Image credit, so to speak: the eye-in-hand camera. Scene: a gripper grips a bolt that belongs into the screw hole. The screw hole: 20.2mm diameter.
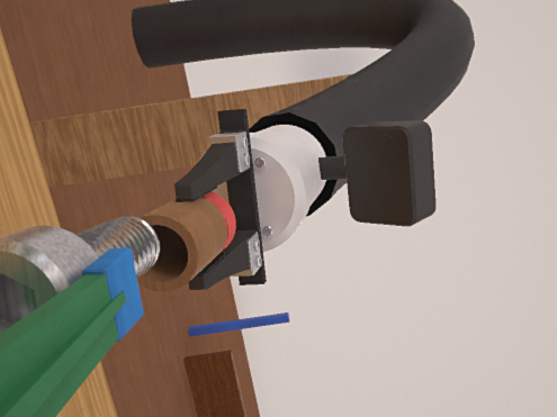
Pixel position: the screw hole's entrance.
(159, 253)
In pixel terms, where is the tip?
(131, 245)
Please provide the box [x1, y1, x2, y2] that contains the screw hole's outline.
[130, 225, 188, 281]
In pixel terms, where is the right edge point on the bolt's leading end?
(158, 246)
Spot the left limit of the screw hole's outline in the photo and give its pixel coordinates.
(130, 252)
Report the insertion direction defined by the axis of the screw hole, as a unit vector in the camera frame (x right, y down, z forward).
[0.11, -0.23, 0.97]
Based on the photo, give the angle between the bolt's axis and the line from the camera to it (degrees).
27.7°
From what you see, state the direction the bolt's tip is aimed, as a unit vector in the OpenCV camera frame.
[0.10, -0.18, 0.98]
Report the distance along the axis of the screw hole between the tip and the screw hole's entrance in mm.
11 mm
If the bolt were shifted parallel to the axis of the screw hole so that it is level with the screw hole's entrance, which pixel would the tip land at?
(146, 236)
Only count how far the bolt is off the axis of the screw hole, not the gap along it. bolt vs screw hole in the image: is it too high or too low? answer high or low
high
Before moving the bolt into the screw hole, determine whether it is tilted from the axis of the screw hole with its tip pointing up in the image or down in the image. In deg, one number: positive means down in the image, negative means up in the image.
2.6
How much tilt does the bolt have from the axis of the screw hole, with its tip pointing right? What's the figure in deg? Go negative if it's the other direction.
-0.4
